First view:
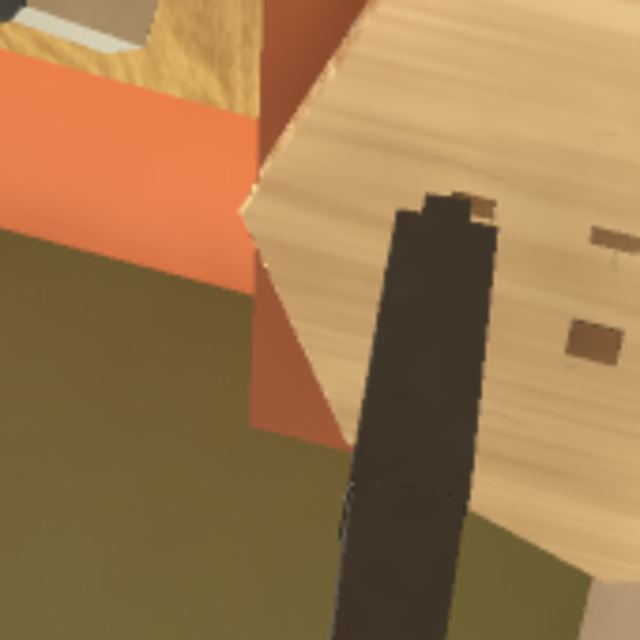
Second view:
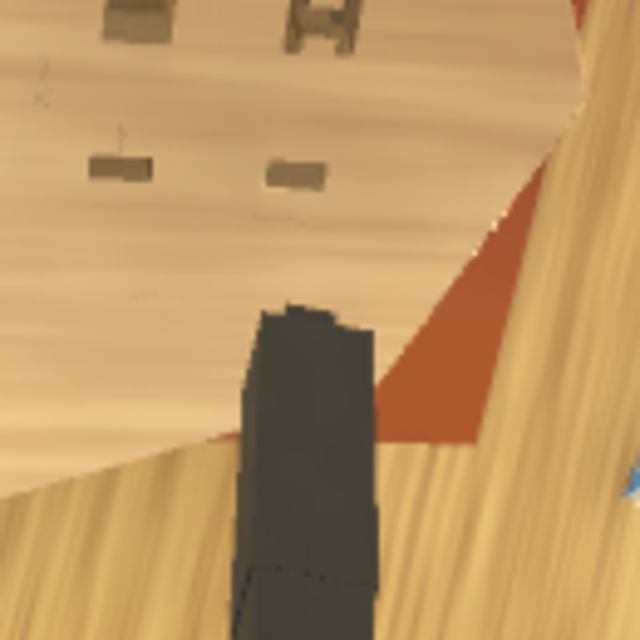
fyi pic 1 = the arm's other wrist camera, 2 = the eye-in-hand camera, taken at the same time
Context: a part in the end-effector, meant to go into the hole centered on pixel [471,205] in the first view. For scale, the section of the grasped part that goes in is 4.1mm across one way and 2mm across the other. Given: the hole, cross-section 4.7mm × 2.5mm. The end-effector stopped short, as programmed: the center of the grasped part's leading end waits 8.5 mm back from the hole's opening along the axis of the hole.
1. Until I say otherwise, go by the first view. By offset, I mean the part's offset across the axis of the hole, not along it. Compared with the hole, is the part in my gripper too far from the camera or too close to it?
It's too close to the camera.
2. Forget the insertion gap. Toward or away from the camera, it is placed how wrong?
Too much toward the camera
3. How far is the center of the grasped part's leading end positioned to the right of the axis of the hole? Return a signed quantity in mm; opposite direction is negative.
-2
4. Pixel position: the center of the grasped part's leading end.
(447, 204)
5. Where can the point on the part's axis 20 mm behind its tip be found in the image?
(422, 381)
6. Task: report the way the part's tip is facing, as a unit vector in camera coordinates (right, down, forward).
[0.04, -0.63, 0.77]
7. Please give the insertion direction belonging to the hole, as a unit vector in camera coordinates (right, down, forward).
[0.19, -0.60, 0.78]
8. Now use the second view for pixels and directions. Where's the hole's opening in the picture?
(296, 175)
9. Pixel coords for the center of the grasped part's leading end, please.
(308, 317)
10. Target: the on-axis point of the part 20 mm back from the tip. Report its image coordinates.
(305, 486)
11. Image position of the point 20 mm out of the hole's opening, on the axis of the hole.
(336, 332)
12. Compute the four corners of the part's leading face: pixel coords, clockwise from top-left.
(285, 302), (336, 311), (330, 331), (279, 322)
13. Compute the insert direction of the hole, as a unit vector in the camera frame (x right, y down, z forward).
[-0.13, -0.56, 0.82]
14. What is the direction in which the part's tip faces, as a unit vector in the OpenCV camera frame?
[0.03, -0.54, 0.84]
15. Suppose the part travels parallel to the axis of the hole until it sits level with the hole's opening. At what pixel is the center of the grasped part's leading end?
(292, 252)
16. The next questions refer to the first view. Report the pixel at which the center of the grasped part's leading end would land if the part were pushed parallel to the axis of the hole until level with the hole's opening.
(470, 143)
